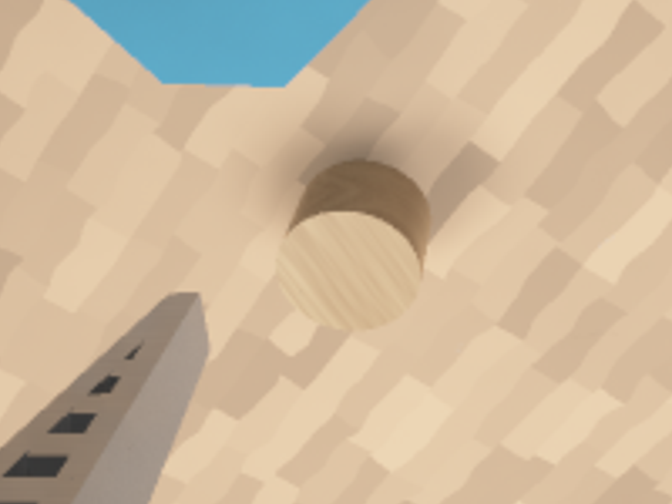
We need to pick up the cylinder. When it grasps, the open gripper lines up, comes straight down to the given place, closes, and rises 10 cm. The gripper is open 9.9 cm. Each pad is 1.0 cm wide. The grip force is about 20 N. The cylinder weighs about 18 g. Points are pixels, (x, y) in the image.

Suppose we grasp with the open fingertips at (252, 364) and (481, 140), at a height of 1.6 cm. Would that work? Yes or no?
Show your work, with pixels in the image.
Way in: clear.
The fingers overlap it by 1.1 cm from their tips.
Width at the pads: 3.7 cm
Once gripped, the pads press on it head-on.
Weight: about 18 g
Center of mass: (357, 244), 0.3 cm horizontally from the middle of where it's gripped
The pads can hold that.
Answer: Yes
